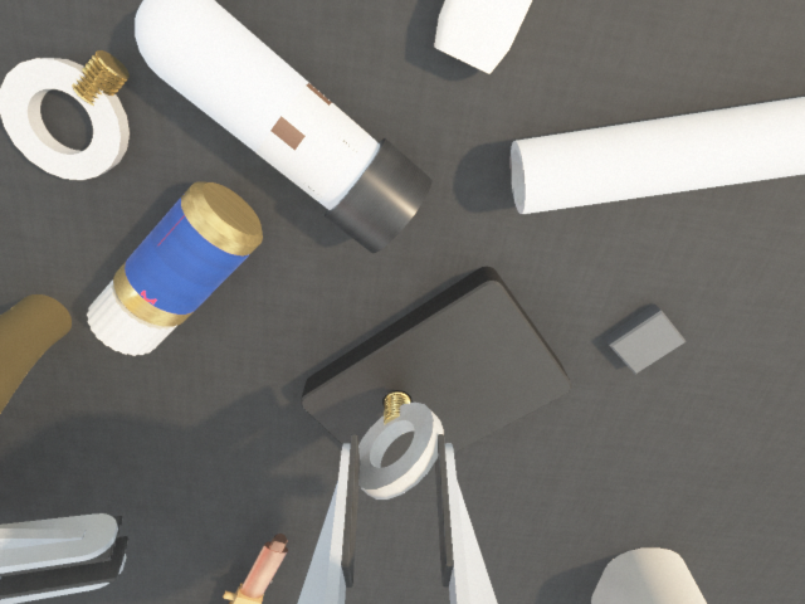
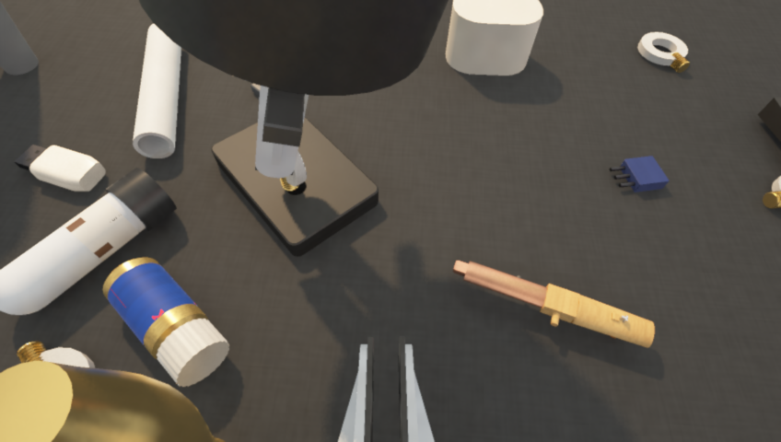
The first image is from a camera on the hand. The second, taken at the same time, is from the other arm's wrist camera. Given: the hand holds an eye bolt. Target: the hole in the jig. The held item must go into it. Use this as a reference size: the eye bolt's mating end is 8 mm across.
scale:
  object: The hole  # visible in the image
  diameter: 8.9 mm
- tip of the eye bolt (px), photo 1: (397, 401)
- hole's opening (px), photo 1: (397, 402)
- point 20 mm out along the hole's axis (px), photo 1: (397, 449)
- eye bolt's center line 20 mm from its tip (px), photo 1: (397, 450)
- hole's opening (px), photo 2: (296, 186)
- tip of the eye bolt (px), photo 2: (290, 184)
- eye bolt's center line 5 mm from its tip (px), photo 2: (288, 176)
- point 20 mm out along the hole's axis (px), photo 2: (288, 156)
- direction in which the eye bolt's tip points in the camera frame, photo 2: [-0.03, 0.55, 0.83]
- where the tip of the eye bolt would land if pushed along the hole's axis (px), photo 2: (291, 187)
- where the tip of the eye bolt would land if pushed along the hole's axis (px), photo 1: (397, 397)

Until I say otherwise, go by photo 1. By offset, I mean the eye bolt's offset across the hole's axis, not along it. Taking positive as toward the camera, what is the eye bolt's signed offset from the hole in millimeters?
+2.0 mm

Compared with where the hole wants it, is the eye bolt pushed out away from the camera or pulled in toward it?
Pulled in
